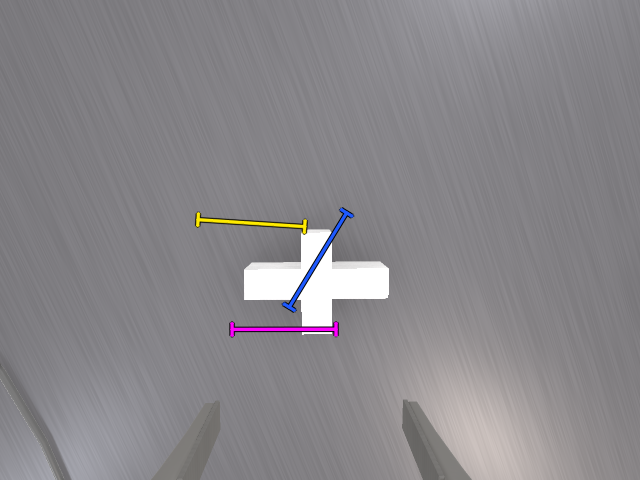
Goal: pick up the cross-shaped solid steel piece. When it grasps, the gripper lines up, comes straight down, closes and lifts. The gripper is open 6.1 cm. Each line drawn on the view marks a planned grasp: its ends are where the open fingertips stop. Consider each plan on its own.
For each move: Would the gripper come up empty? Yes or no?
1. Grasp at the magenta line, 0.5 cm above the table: Yes
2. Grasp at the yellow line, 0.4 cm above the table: Yes
